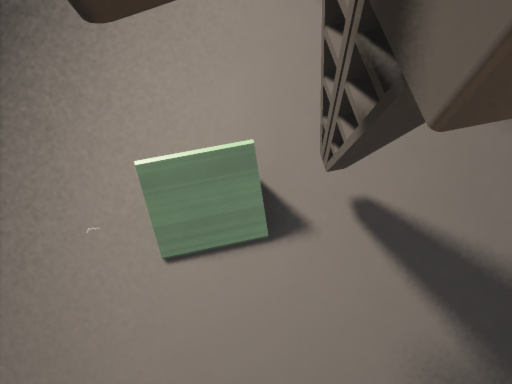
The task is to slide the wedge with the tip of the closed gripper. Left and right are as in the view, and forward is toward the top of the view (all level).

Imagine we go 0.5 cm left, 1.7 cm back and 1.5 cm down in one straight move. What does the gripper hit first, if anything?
Nothing
